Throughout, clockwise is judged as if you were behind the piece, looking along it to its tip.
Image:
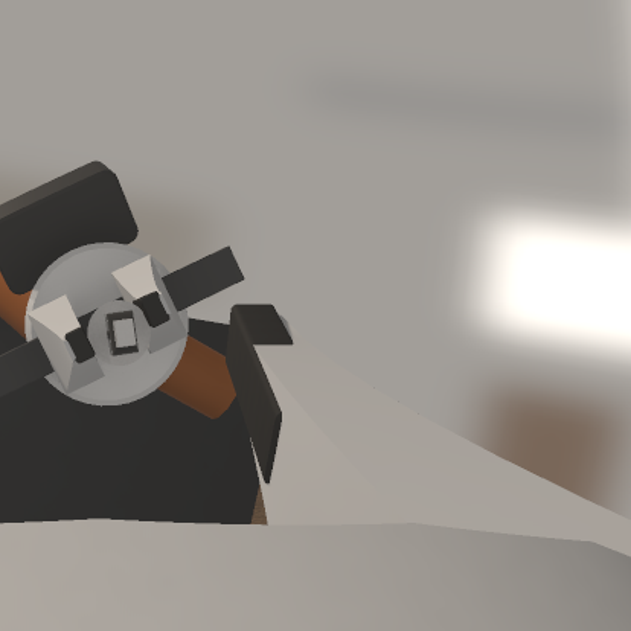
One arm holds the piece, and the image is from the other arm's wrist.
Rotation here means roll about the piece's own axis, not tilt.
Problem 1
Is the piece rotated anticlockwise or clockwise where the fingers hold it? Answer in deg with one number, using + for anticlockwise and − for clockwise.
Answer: 17
